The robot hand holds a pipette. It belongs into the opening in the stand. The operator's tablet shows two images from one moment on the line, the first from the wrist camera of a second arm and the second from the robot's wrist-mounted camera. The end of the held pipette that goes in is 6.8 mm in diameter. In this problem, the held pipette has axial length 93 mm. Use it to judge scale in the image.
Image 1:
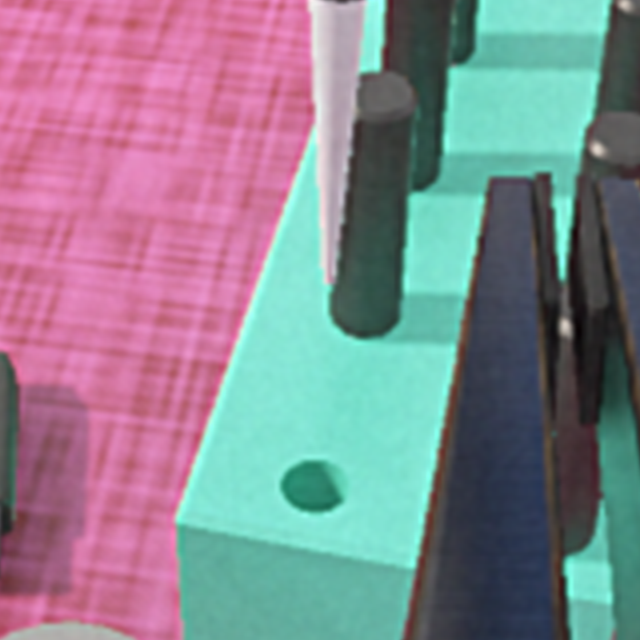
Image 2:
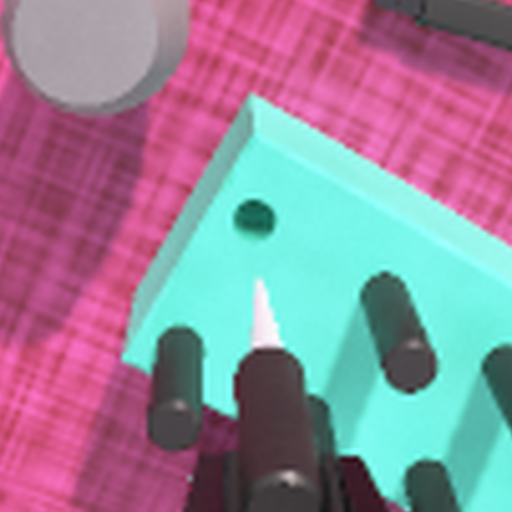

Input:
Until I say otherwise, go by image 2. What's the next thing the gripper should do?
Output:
It's lined up and straight, so slide it straight in.
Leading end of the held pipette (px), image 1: (328, 281)
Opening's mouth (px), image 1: (315, 486)
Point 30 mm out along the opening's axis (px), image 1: (319, 342)
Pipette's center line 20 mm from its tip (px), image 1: (332, 163)
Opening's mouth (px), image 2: (254, 221)
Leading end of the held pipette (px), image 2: (259, 283)
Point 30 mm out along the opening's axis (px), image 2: (258, 261)
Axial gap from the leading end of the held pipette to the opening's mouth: 41.3 mm
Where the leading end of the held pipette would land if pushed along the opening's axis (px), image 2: (253, 225)
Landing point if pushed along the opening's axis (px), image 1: (321, 485)
